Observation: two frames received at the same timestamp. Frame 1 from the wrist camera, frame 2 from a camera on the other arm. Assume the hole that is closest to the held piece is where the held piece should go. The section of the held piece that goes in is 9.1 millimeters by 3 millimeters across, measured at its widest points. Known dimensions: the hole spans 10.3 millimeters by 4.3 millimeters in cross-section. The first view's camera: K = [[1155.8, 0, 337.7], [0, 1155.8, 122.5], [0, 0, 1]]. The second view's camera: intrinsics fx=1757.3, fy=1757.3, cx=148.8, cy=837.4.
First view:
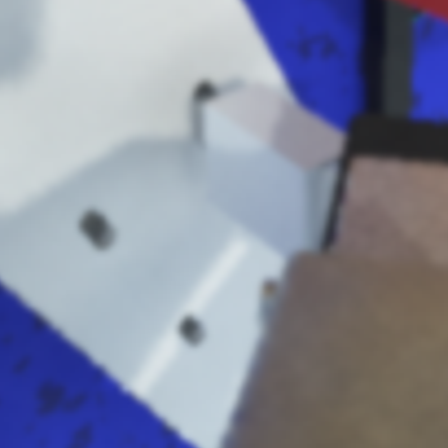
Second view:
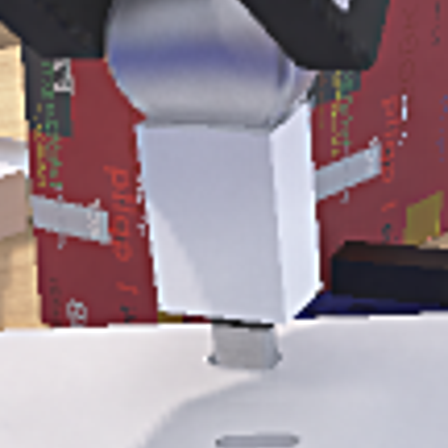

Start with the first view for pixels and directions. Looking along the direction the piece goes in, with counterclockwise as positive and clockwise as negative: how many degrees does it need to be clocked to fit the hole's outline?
30°

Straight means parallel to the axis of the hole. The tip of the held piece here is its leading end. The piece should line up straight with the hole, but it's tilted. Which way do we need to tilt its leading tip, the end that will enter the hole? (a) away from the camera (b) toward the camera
b

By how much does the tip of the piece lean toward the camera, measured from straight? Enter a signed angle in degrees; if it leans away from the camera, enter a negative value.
-7°

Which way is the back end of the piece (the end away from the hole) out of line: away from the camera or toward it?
Toward it

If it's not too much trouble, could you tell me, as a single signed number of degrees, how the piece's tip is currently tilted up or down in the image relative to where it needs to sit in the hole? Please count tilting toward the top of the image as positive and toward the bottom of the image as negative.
+3°

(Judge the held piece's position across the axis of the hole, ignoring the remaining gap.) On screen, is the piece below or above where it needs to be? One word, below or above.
below

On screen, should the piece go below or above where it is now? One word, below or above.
above

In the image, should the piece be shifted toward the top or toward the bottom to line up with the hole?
Toward the top
